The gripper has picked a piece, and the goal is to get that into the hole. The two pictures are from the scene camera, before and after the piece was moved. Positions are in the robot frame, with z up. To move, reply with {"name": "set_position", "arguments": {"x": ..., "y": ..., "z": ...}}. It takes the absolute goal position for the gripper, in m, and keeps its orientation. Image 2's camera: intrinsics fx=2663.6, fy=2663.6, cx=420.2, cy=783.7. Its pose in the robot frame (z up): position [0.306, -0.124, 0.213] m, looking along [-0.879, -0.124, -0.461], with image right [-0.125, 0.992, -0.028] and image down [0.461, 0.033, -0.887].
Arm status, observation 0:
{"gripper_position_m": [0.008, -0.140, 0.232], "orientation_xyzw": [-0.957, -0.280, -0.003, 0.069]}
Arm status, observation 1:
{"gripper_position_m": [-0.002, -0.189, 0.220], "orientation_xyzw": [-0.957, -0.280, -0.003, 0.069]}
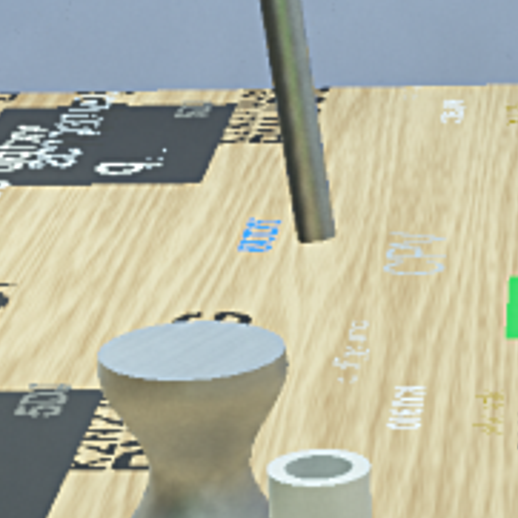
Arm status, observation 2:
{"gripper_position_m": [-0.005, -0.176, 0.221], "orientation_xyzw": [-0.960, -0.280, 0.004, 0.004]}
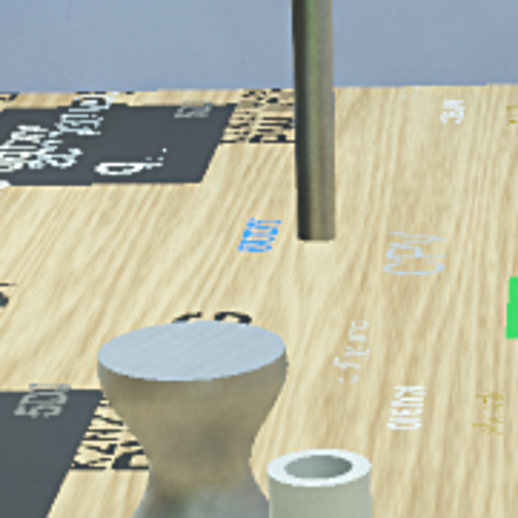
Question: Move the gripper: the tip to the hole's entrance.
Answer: {"name": "set_position", "arguments": {"x": -0.001, "y": -0.176, "z": 0.193}}
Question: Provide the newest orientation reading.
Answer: [-0.960, -0.280, 0.004, 0.004]
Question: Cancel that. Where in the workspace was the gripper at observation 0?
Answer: [0.008, -0.140, 0.232]
